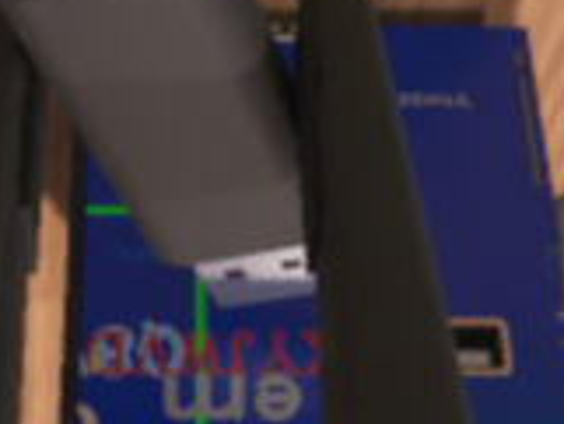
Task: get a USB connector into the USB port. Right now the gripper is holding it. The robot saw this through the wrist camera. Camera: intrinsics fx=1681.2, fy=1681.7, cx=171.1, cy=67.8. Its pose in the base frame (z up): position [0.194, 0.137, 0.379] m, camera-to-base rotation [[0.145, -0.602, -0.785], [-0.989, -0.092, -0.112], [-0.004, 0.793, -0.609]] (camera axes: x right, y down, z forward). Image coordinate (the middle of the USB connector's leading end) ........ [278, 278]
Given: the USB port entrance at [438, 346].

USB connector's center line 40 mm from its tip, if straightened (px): [305, 8]
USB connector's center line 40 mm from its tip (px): [141, 19]
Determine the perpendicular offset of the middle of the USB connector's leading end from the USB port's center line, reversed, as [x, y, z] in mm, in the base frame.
[2.2, -15.1, 4.5]
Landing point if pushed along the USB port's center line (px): [276, 304]
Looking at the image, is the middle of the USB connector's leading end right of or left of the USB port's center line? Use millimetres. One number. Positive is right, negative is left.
-15.9
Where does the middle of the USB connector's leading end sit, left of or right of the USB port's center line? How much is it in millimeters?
Left, 15.9 mm
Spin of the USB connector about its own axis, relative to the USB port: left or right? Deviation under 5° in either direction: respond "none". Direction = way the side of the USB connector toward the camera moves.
none
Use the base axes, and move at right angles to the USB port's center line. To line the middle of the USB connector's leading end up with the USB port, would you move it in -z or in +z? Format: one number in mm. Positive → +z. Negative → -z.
+4.5
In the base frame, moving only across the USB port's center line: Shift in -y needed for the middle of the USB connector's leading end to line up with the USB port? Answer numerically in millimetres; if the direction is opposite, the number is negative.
+15.1
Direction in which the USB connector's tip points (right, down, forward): [0.31, 0.59, 0.75]
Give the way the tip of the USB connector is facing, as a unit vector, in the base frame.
[-0.90, -0.44, 0.01]
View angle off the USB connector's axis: 34°
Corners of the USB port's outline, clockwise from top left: [372, 324], [500, 324], [506, 369], [376, 368]
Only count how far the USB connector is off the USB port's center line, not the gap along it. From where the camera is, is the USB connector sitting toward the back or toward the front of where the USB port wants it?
back
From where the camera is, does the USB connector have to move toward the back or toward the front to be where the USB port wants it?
front
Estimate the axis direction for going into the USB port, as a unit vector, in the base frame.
[-0.99, -0.14, 0.00]
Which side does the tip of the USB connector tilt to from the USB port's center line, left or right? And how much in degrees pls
Right, 18°
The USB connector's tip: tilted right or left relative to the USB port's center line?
Right
